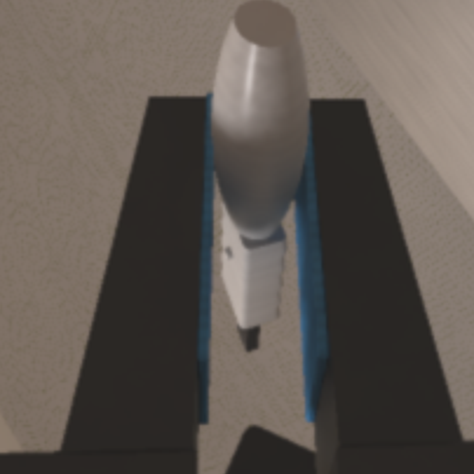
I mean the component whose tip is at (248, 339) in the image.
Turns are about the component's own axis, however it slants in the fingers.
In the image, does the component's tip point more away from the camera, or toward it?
Away
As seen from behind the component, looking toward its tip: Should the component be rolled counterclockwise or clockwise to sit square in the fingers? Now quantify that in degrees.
Clockwise, 18°
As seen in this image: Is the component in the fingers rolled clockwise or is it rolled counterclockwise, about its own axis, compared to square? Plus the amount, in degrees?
Counterclockwise, 18°
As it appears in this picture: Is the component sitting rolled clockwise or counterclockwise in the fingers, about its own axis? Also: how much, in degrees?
Counterclockwise, 18°
